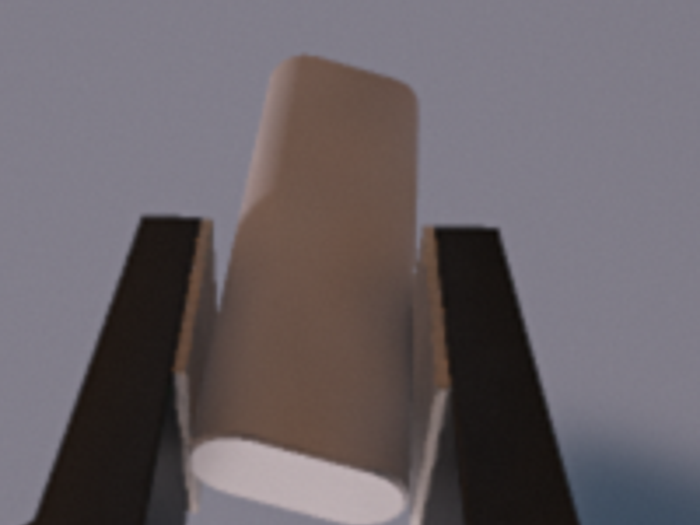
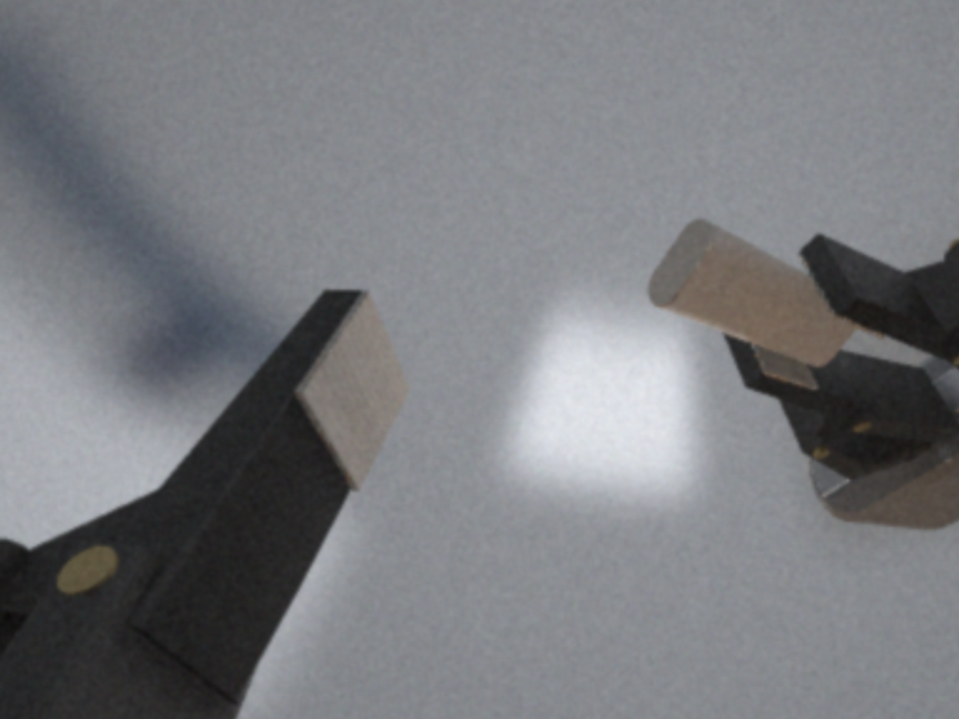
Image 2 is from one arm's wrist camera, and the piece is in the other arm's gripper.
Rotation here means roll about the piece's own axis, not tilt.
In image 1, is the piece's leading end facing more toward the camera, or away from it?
away

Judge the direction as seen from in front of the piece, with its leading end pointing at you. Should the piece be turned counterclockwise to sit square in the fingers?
no
